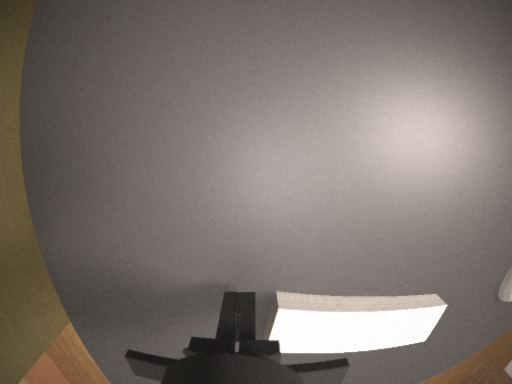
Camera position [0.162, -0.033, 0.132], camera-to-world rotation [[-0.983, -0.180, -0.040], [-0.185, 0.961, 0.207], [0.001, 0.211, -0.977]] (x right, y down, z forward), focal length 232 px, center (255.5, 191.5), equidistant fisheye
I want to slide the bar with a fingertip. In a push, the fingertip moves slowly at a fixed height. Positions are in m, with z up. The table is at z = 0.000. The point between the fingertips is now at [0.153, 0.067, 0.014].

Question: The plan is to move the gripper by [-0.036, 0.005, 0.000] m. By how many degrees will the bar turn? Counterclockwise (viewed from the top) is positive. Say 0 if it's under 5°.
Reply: 0
